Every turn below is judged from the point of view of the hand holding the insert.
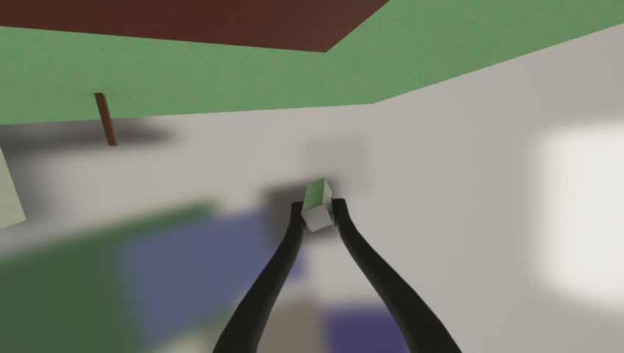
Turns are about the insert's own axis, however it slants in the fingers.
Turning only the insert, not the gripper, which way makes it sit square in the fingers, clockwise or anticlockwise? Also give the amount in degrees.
Clockwise, 22.5 degrees
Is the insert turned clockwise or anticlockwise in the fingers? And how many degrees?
Anticlockwise, 22.5 degrees
